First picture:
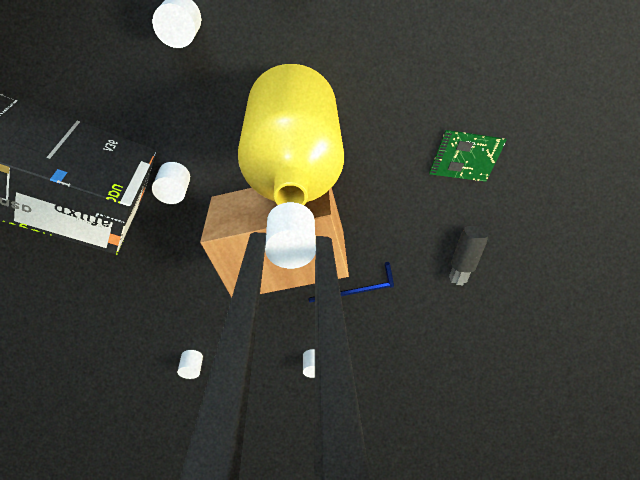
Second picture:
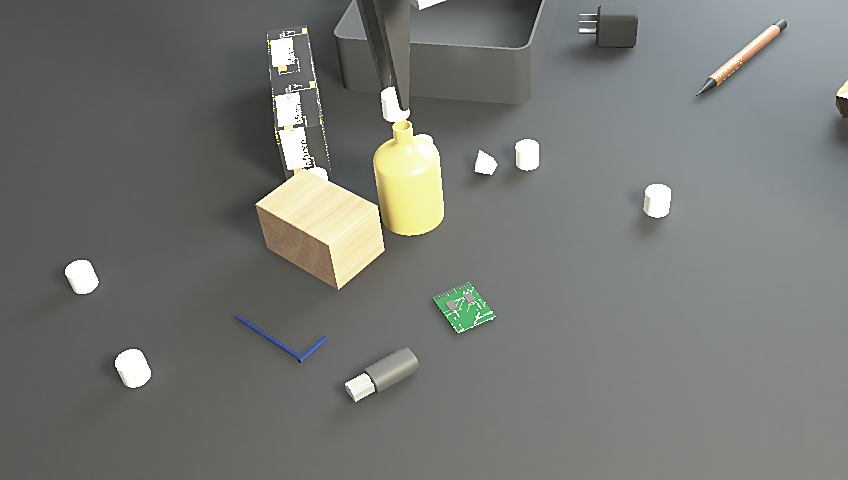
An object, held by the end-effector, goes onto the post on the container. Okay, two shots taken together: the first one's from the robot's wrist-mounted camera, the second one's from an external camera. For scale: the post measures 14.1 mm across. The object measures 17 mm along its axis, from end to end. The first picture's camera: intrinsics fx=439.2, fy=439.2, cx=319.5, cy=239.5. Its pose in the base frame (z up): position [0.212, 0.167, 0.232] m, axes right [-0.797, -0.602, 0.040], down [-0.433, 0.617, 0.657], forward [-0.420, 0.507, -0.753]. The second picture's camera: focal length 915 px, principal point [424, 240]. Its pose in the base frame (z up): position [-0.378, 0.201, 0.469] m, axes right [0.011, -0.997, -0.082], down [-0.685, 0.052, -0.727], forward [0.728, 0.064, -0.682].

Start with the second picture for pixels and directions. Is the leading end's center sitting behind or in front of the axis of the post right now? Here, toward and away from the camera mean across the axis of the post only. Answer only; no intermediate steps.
In front
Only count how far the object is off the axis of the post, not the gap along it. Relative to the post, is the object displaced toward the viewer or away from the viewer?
Toward the viewer
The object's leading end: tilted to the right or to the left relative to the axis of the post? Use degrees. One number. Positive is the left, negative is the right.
1
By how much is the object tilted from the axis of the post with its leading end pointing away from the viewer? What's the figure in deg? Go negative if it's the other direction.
0
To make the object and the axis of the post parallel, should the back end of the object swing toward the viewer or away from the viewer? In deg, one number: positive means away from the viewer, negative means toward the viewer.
0
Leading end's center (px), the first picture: [290, 221]
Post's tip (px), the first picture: [290, 197]
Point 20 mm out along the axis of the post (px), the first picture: [290, 228]
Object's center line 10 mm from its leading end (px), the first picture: [290, 237]
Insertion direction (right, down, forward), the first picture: [-0.04, -0.66, 0.75]
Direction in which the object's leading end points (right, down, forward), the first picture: [-0.05, -0.64, 0.76]
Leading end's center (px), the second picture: [396, 114]
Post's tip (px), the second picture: [402, 125]
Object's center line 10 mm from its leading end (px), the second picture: [395, 102]
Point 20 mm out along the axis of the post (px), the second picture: [399, 102]
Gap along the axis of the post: 1.1 cm
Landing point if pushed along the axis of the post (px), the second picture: [398, 127]
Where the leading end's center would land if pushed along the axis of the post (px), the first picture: [291, 204]
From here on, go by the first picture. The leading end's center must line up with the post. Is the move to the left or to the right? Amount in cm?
0.0 cm
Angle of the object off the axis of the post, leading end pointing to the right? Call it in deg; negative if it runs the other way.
0
